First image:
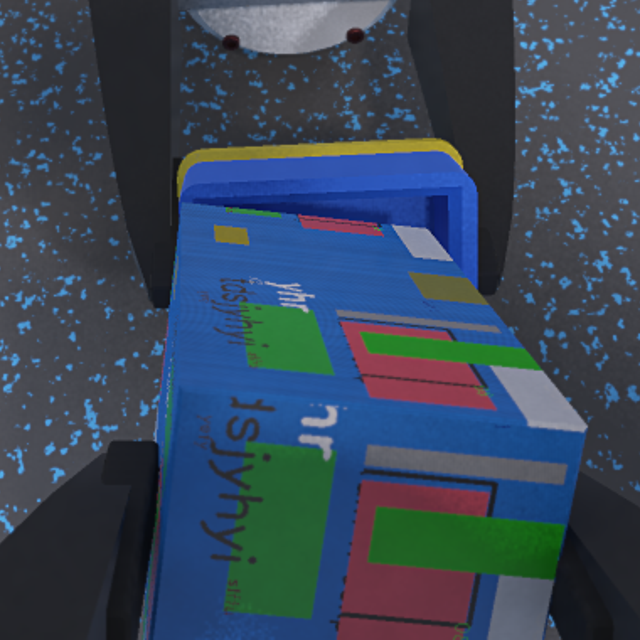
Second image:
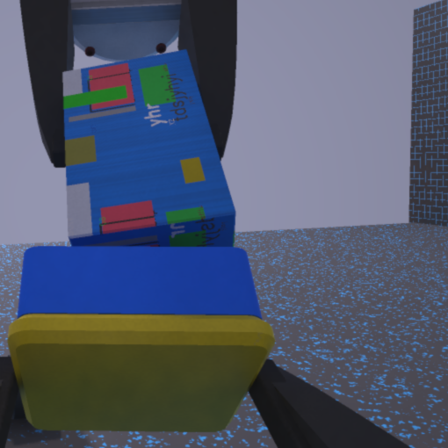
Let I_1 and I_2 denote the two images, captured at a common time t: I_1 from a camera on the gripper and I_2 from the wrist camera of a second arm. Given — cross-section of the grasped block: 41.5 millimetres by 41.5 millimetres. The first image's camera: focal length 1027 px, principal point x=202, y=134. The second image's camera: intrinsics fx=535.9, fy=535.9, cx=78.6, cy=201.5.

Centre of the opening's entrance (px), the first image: x=330, y=318
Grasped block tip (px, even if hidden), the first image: x=288, y=331
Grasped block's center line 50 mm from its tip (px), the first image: x=328, y=486
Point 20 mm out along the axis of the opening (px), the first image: x=341, y=365
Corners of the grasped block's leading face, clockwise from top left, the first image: x=183, y=204, x=423, y=230, x=387, y=451, x=157, y=428
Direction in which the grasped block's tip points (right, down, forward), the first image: [-0.02, -0.20, 0.98]
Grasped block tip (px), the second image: x=157, y=271
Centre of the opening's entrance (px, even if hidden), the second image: x=129, y=305
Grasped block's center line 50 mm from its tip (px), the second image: x=137, y=147
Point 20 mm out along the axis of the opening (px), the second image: x=126, y=244
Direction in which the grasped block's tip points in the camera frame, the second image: [0.04, 0.75, -0.66]
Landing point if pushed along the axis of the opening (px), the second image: x=160, y=301
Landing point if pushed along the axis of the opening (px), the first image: x=286, y=310

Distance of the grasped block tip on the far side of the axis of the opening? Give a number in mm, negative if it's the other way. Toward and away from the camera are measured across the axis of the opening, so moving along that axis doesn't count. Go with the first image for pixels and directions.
-2.8

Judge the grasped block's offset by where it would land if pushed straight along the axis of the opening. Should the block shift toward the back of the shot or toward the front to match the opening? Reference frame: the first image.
Toward the back

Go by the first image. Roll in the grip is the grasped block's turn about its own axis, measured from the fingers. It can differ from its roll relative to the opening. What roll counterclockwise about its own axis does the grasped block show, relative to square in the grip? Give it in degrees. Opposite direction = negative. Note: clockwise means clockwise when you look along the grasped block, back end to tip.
-7.1

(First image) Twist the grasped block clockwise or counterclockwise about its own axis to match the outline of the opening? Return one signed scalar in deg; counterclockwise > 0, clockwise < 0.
9.9

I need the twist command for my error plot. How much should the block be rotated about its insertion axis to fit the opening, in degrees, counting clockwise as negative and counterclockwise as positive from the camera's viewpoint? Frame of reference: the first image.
9.9°

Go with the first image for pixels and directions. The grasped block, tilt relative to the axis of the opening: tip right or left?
Left
